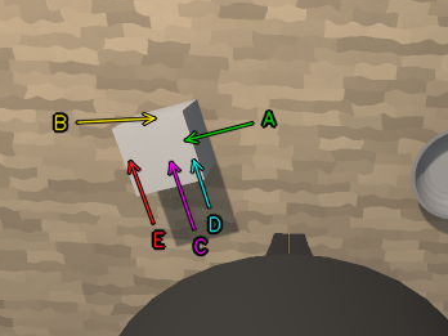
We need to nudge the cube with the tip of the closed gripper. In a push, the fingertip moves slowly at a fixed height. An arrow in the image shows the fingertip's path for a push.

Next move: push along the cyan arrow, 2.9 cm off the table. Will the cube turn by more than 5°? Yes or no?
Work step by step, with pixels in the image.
The push goes from [209, 207] to [194, 160].
In the image, it goes mostly up.
The center of mass is at [168, 145].
The push's line passes right of the center of mass.
Pushing up, right of the center of mass, turns it counterclockwise.
Answer: Yes
